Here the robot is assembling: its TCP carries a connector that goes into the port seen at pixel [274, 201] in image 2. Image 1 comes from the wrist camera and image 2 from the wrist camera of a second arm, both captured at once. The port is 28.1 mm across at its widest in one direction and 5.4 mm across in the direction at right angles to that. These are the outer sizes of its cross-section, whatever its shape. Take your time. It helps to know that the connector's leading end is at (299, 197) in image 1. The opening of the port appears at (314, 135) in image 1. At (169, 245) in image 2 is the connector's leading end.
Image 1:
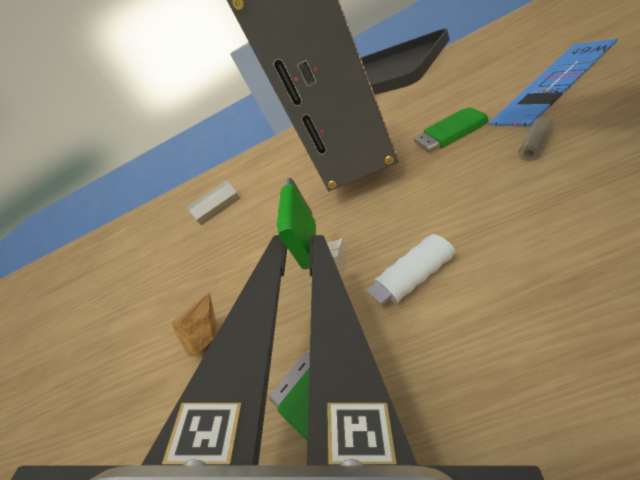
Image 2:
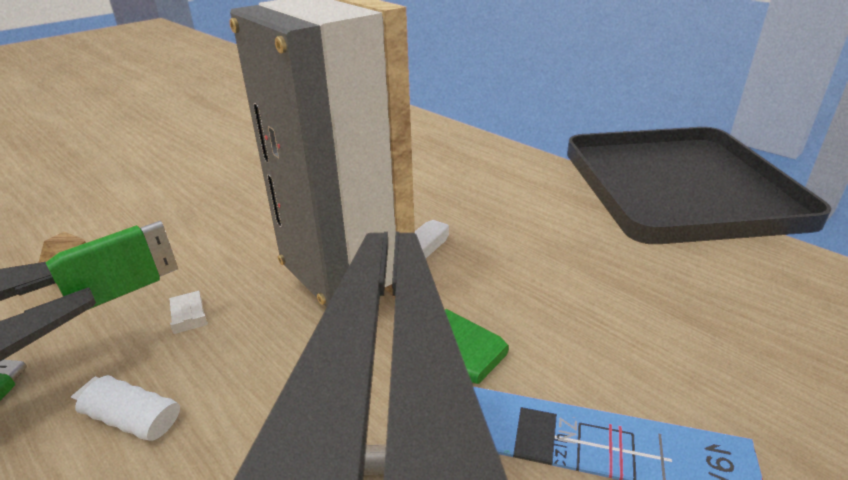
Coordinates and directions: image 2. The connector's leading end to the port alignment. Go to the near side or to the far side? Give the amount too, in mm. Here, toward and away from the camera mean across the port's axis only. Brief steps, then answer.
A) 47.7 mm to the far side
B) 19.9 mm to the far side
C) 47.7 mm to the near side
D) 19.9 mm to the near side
Image 2: tip at (169, 245), port at (274, 201)
Image 1: tip at (299, 197), port at (314, 135)
Let g be the gap along the axis, d the offset away from image 2's camera, and s the offset downward in image 2
s ≈ 3.1 mm
In image 2 it looks 52.9 mm out along the axis: 0.95 g + 0.31 d = 52.9
In image 1 it looks 34.5 mm out along the axis: 0.35 g + 0.79 d + 0.5 s = 34.5
Solving: g = 49.2 mm, d = 19.9 mm
Answer: D

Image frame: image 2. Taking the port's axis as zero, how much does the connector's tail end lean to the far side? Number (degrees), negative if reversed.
0

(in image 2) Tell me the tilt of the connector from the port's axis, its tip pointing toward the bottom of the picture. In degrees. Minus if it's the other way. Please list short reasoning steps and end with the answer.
Tip at (169, 245)
30 mm back along its center line: (102, 271)
If it were straight, that would be at (101, 269)
The difference has a component of 1.4 px toward the bottom of the picture
At about 2.26 px/mm, that's 1.4 / 2.26 = 0.6 mm
Its tail end leans asin(0.6 / 30) = 1° that way, so its tip points toward the top of the picture
Answer: -1

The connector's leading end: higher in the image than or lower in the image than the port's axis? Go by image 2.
lower

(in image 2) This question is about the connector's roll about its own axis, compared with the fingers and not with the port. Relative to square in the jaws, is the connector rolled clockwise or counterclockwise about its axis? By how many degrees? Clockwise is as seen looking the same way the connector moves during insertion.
26° counterclockwise
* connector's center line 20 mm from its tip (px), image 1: (298, 217)
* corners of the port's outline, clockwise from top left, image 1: (300, 117), (308, 113), (327, 151), (319, 154)
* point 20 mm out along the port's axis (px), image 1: (314, 147)
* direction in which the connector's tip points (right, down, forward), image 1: [-0.03, -0.61, 0.80]
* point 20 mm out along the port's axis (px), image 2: (235, 214)
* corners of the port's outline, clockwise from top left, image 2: (267, 173), (272, 177), (281, 227), (276, 223)
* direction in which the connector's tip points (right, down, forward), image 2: [0.77, -0.38, 0.51]
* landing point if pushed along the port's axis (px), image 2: (265, 211)
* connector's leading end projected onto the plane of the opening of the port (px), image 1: (302, 160)

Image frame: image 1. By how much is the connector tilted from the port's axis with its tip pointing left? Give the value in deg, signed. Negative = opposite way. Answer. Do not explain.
+1
